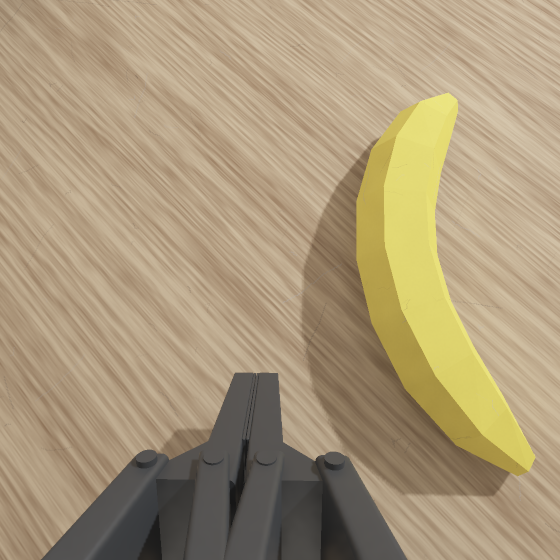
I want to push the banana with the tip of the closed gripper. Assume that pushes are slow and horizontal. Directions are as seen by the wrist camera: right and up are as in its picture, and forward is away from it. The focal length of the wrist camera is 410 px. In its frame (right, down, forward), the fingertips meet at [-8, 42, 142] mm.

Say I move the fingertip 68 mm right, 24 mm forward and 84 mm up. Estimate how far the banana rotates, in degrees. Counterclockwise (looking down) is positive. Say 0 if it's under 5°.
-17

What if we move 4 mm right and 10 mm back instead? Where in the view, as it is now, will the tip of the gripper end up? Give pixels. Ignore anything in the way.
[266, 412]

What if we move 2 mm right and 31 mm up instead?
[262, 311]

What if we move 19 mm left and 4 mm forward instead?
[204, 399]
